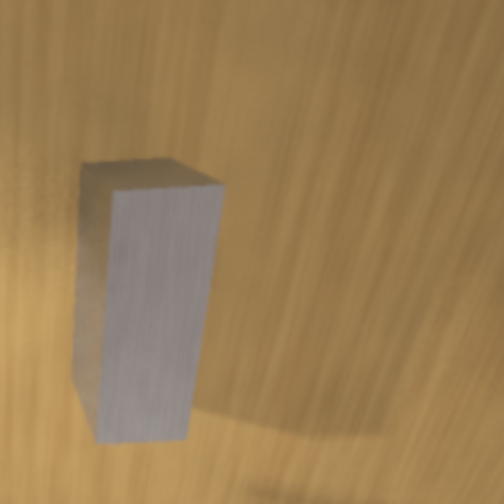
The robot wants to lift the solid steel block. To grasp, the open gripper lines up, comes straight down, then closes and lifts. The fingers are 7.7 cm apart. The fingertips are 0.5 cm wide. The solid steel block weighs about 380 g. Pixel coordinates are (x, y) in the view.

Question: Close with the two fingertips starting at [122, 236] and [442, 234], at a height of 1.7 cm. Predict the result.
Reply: A finger hits the solid steel block on the way in.
